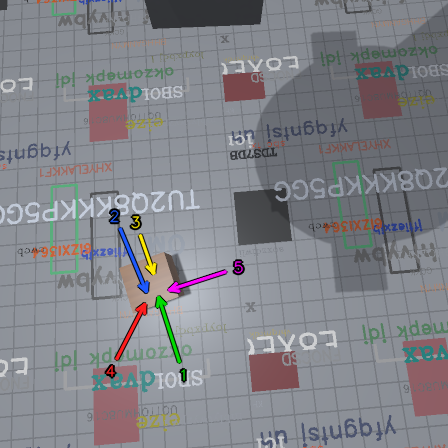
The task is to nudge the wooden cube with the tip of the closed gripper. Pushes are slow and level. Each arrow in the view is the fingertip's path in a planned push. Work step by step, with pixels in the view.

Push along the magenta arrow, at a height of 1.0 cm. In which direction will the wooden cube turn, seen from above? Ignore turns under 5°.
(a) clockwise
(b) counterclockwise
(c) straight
Center of mass: [153, 282]
Path: [225, 271] to [169, 289]
Looking along the push, its line passes 0.6 cm left of the center of mass.
Pushing on the left turns it clockwise.
Answer: a
